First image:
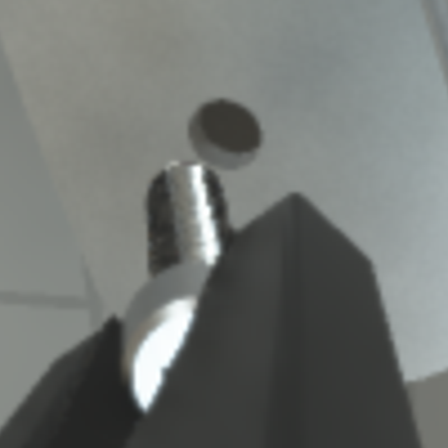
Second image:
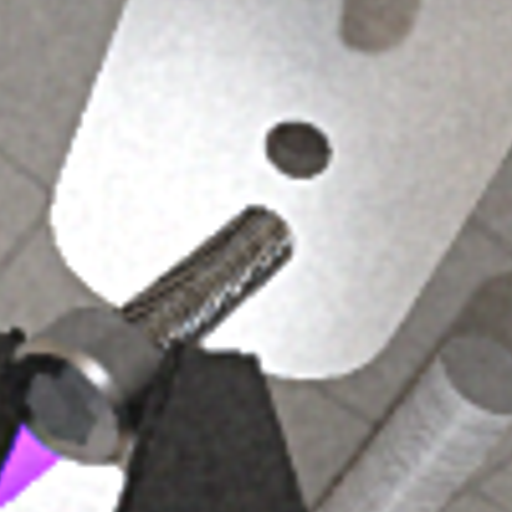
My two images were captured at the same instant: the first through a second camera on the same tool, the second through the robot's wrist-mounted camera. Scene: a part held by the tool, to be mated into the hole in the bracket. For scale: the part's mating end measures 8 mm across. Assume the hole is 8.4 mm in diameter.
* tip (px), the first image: (185, 196)
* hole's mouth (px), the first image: (225, 134)
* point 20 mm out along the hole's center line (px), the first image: (180, 205)
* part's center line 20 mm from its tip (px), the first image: (196, 282)
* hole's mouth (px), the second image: (297, 150)
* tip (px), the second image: (263, 237)
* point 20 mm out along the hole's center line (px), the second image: (258, 248)
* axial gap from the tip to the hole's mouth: 17.9 mm
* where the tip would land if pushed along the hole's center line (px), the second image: (296, 150)
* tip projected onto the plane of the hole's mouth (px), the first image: (225, 134)
